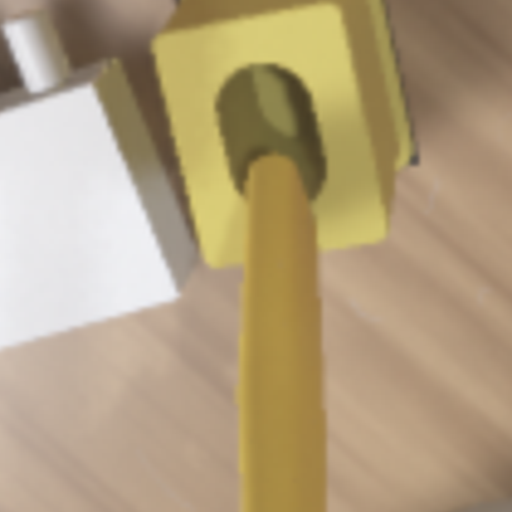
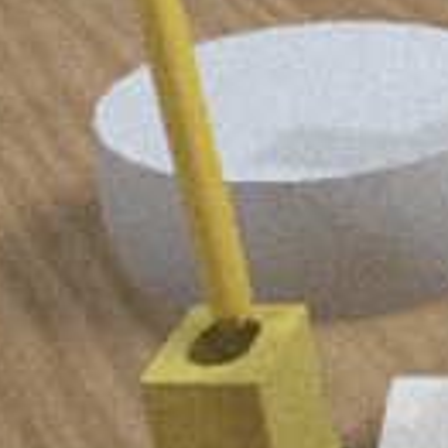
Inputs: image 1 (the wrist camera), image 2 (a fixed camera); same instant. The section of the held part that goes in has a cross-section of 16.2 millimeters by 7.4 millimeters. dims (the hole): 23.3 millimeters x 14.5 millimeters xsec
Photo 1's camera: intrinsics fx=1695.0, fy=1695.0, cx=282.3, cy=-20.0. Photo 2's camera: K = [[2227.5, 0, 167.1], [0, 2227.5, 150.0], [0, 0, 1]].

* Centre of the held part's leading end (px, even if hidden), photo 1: (282, 193)
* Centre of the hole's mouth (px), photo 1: (271, 138)
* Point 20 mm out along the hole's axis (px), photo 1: (253, 187)
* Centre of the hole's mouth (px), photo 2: (224, 341)
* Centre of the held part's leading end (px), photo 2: (235, 322)
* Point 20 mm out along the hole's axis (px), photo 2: (208, 259)
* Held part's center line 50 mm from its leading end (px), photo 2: (183, 108)
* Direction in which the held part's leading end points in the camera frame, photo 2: [0.23, 0.95, 0.23]
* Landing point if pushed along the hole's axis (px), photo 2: (235, 324)
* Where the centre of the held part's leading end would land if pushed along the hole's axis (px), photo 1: (283, 191)
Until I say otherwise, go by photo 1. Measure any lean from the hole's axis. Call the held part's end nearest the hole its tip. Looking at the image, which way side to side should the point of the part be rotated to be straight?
Right
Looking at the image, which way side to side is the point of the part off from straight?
Left
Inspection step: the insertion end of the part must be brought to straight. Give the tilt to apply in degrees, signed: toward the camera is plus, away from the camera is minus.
-2°
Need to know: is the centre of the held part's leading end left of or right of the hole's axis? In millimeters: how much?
Right, 4 mm
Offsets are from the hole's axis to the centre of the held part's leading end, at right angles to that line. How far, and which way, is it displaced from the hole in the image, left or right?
4 mm right
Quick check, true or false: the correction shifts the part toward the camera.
True
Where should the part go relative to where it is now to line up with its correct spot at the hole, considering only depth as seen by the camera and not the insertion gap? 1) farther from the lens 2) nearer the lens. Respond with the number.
2
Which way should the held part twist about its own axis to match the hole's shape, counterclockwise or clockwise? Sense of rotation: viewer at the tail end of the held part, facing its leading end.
Clockwise
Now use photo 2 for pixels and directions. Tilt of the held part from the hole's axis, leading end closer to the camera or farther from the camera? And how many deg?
Closer, 7 deg
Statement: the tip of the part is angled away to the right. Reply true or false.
true
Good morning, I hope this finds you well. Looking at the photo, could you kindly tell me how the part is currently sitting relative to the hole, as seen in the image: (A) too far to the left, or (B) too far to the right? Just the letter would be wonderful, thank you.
B
